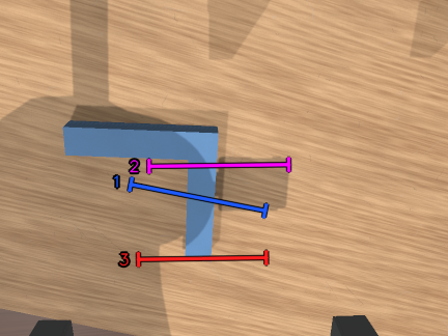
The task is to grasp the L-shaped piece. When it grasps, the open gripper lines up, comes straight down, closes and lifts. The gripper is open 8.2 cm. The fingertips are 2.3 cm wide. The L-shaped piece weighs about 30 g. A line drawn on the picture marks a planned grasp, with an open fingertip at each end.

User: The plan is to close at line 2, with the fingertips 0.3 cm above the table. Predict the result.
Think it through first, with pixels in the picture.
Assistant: Open fingertips: (149, 166) and (288, 164)
Way in: a finger hits the L-shaped piece at (145, 158).
Answer: A finger hits the L-shaped piece on the way in.
